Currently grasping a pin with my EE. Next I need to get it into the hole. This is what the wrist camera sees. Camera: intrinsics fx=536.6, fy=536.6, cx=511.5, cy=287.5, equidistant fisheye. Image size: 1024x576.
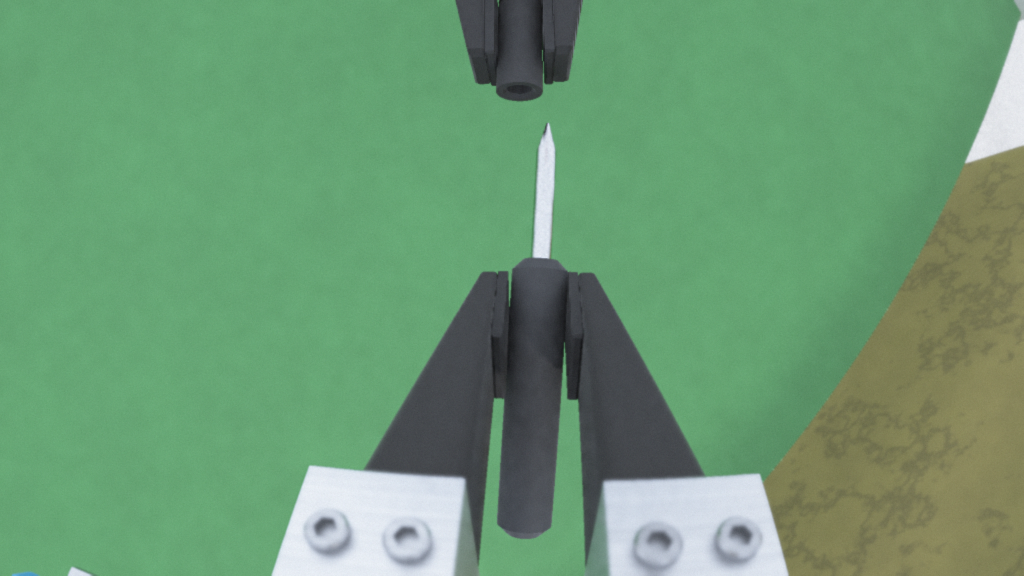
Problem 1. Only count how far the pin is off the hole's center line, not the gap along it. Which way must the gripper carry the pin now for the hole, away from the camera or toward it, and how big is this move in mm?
Toward the camera, 4 mm.
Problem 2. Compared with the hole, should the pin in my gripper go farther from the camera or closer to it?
It should go closer to the camera.
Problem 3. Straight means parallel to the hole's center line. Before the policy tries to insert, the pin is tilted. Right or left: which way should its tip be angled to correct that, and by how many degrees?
Left, 3 degrees
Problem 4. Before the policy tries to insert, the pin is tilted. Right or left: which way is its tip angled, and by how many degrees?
Right, 3 degrees
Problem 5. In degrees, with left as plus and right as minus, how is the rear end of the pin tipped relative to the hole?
+3°
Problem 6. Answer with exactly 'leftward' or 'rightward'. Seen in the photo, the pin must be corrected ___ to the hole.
leftward
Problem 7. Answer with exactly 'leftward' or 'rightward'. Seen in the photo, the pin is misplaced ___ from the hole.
rightward
